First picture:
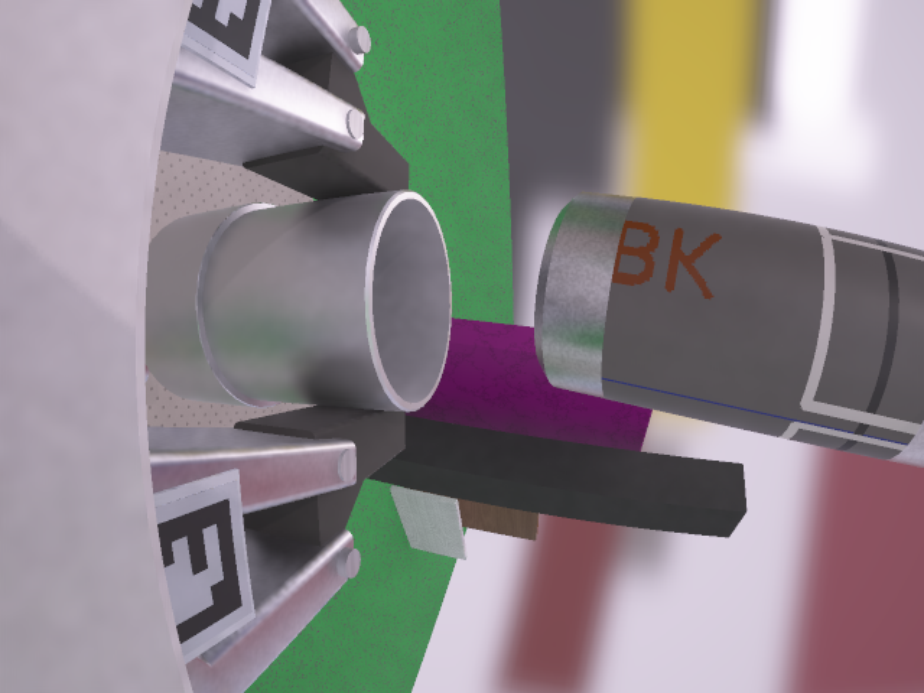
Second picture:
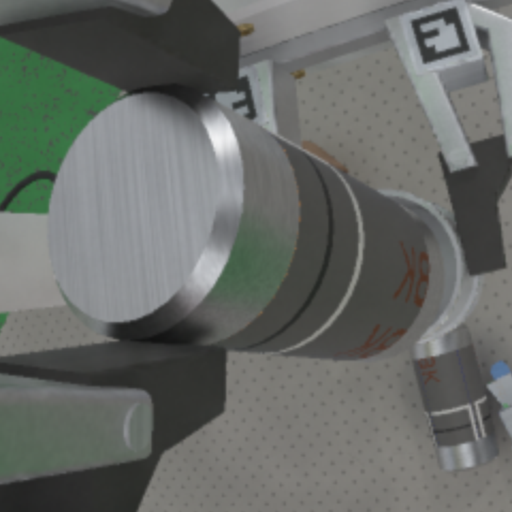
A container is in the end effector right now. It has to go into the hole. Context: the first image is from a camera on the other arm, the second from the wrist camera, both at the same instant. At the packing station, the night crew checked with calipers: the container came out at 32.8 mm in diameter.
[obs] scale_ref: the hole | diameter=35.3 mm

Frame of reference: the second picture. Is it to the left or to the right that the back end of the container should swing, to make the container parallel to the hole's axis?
right

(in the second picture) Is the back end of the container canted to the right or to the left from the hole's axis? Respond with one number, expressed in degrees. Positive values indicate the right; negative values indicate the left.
-12

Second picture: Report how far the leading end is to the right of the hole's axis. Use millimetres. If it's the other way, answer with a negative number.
3

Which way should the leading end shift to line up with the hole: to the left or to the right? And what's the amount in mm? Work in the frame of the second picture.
3 mm left

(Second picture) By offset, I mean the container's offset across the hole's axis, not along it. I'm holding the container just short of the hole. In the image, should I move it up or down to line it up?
up

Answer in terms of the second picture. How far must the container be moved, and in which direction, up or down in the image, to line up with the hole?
3 mm up

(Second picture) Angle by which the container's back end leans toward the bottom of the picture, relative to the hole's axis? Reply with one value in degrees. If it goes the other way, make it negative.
-8

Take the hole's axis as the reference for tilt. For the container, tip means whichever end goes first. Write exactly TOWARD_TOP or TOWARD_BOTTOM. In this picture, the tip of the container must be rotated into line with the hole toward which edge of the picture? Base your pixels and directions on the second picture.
TOWARD_TOP
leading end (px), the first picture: (565,288)
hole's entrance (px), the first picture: (418,300)
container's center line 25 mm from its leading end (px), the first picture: (714,314)
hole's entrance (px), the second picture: (382,269)
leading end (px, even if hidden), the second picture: (371,281)
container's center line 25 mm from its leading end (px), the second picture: (311,262)
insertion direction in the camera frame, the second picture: [0.31, 0.00, 0.95]
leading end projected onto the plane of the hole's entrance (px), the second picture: (394,281)
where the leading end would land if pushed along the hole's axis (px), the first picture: (425,290)
